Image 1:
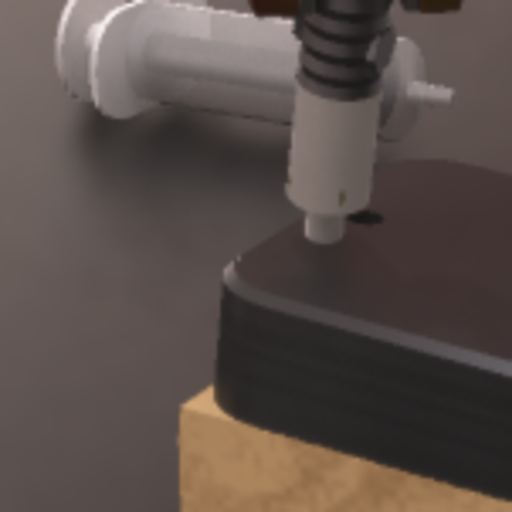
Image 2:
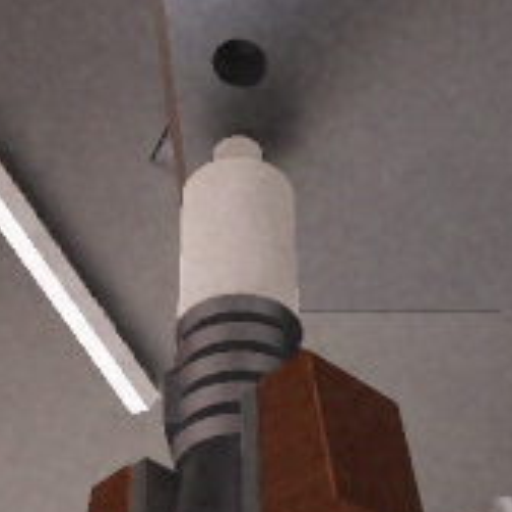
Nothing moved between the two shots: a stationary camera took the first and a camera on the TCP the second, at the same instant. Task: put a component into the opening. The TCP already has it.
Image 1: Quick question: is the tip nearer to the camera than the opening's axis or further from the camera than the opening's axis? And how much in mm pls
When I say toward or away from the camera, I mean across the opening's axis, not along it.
Nearer, 9.3 mm
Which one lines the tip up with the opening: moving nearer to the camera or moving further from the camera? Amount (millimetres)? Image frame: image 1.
Further, 9.3 mm
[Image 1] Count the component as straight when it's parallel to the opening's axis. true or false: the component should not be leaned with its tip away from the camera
true
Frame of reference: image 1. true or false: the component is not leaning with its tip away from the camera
false
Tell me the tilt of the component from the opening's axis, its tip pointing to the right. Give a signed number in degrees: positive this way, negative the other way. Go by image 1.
-1
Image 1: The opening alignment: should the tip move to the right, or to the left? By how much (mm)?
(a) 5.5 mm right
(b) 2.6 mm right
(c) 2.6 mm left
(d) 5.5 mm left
a
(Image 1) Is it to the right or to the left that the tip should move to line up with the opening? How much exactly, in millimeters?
Right, 5.5 mm
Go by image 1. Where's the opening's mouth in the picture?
(364, 217)
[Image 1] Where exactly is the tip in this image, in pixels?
(323, 234)
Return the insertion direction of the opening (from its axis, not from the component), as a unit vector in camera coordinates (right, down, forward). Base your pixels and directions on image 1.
[-0.11, 0.92, 0.38]
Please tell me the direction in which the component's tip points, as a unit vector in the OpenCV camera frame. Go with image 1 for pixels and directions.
[-0.12, 0.84, 0.53]
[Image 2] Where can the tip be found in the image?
(238, 154)
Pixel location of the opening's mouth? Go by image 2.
(239, 63)
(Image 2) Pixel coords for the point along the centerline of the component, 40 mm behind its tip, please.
(239, 471)
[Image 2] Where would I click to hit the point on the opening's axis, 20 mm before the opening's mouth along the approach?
(219, 179)
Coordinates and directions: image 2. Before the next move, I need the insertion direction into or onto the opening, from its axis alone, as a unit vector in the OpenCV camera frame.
[0.06, -0.67, 0.74]
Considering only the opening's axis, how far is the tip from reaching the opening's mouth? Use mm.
0.5 mm
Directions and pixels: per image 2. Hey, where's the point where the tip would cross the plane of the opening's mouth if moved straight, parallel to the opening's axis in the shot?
(238, 151)
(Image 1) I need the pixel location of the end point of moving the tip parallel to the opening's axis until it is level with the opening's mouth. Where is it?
(323, 237)
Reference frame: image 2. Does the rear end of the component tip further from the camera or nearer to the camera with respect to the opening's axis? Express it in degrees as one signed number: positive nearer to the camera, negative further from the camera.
-7
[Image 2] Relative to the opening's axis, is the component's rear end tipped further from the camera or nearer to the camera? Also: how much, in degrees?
Further, 7°
